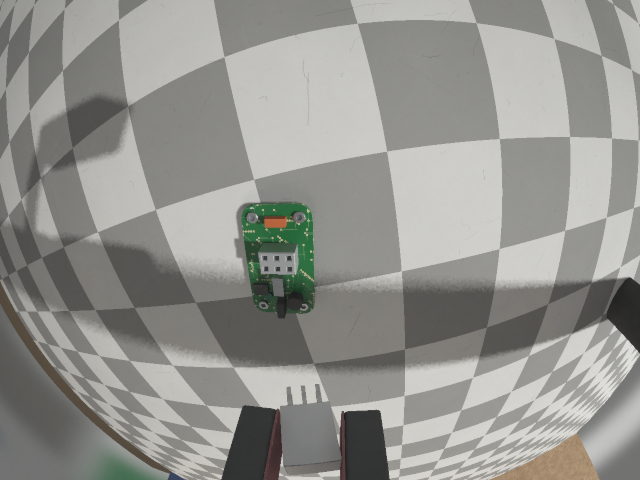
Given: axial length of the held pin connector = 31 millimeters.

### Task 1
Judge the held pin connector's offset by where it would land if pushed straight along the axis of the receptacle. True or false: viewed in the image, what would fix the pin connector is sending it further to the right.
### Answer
False
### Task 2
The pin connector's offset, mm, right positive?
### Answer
19.8 mm
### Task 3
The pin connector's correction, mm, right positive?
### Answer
-19.8 mm
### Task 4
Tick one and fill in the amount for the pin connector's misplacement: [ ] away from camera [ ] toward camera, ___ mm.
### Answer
Away from camera, 28.3 mm
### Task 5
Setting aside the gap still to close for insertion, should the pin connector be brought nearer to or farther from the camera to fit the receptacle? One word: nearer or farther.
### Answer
nearer
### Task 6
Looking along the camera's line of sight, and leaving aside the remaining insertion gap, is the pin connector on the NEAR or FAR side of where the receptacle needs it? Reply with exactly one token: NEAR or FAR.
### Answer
FAR
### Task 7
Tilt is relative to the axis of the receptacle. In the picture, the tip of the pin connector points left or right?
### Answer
left
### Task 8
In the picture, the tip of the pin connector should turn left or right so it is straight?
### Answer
right
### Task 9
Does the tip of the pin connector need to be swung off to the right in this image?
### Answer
Yes.
